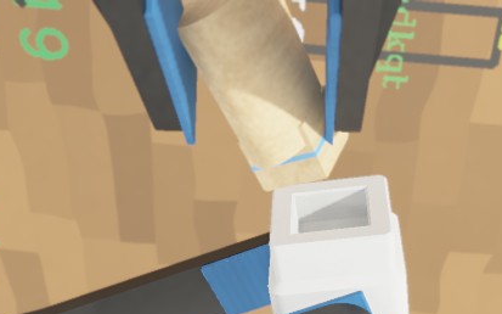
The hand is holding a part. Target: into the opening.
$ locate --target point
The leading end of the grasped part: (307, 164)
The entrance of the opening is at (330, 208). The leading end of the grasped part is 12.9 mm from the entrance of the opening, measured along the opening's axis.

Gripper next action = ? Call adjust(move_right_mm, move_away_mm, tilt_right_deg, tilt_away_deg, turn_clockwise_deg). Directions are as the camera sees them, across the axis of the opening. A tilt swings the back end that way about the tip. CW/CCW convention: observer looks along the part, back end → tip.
adjust(2.6, 8.1, 17, -1, -20)
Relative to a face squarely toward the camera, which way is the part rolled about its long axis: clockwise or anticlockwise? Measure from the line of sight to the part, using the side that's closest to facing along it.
clockwise
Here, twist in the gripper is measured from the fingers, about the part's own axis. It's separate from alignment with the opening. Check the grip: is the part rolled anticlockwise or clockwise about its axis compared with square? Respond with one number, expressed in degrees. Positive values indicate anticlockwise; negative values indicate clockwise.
-20
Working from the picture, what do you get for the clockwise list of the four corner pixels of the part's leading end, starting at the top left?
(290, 152), (347, 138), (327, 178), (267, 191)
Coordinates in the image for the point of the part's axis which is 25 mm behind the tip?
(229, 10)
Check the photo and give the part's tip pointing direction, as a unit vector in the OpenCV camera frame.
[0.41, 0.69, 0.60]
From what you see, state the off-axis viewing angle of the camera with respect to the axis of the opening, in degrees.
60°
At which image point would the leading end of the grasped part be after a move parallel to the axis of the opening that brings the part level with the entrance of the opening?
(317, 236)
